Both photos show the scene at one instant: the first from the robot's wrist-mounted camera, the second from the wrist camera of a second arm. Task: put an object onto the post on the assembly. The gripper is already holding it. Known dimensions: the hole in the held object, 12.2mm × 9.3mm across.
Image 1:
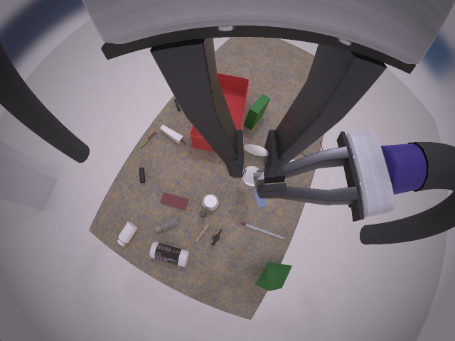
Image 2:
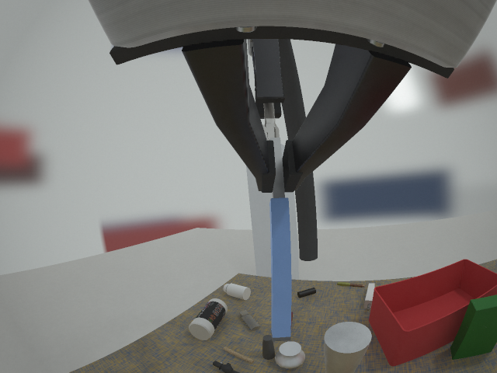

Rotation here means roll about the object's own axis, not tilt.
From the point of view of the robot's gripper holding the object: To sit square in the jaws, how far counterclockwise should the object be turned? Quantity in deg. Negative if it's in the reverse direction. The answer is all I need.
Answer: +20
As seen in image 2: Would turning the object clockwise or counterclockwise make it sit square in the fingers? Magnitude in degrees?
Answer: 20° clockwise
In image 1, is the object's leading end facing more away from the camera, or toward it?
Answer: Away
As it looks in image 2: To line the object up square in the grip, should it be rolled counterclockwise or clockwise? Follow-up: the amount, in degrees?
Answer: 20° clockwise
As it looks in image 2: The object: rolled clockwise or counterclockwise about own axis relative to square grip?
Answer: Counterclockwise
